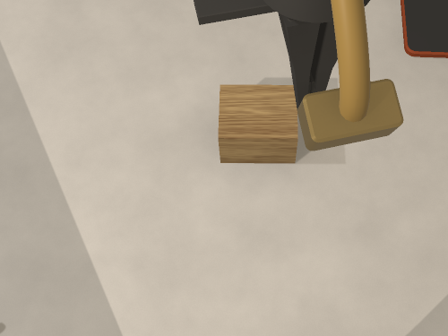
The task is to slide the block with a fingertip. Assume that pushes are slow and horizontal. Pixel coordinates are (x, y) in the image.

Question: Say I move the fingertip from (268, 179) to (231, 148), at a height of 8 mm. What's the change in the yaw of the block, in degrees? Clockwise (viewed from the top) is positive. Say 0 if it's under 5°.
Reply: 28
